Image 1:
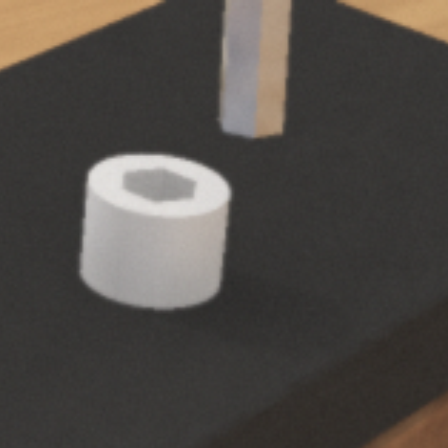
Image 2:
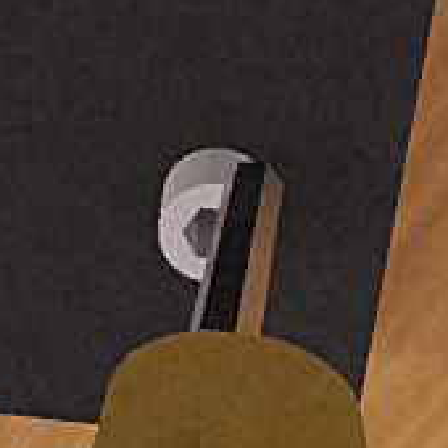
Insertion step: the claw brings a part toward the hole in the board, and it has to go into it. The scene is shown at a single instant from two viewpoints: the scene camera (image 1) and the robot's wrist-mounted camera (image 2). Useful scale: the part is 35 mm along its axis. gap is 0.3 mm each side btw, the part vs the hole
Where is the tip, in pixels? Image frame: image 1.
[250, 129]

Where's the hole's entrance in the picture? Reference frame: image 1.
[159, 184]

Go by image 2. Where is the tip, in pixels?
[254, 183]

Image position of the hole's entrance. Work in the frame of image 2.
[215, 234]

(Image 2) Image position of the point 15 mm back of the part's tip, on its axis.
[234, 282]

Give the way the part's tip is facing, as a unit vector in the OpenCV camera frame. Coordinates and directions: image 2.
[0.14, -0.41, 0.90]

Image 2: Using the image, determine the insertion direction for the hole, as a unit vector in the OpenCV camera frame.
[0.06, -0.46, 0.89]

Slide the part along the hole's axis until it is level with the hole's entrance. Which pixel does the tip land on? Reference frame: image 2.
[254, 167]

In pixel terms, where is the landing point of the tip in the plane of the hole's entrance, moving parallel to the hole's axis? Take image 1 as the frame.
[246, 168]

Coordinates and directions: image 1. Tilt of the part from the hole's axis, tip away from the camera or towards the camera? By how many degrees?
5° towards

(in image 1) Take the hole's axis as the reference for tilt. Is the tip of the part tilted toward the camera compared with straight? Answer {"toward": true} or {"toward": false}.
{"toward": true}

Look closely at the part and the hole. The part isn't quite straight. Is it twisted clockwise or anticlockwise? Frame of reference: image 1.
anticlockwise

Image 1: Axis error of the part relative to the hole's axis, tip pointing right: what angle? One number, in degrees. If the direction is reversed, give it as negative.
3

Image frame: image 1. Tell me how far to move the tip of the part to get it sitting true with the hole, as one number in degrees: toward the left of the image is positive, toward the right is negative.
3°

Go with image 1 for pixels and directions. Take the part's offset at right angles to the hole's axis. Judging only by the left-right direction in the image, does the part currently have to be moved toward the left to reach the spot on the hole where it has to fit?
Yes

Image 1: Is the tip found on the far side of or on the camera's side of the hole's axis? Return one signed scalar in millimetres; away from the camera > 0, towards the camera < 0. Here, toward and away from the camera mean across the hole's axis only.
3.8

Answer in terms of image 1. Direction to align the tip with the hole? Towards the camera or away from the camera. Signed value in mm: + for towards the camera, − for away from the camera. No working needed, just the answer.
3.8
